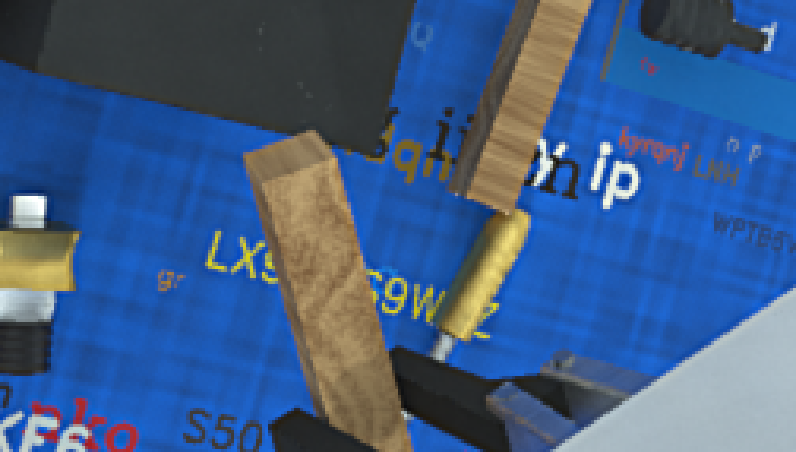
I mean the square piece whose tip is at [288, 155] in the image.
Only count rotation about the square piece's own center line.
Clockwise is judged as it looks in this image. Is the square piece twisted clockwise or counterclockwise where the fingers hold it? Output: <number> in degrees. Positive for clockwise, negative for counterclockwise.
20
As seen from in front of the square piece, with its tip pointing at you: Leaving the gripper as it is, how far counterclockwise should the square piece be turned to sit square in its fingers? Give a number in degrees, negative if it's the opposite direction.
20
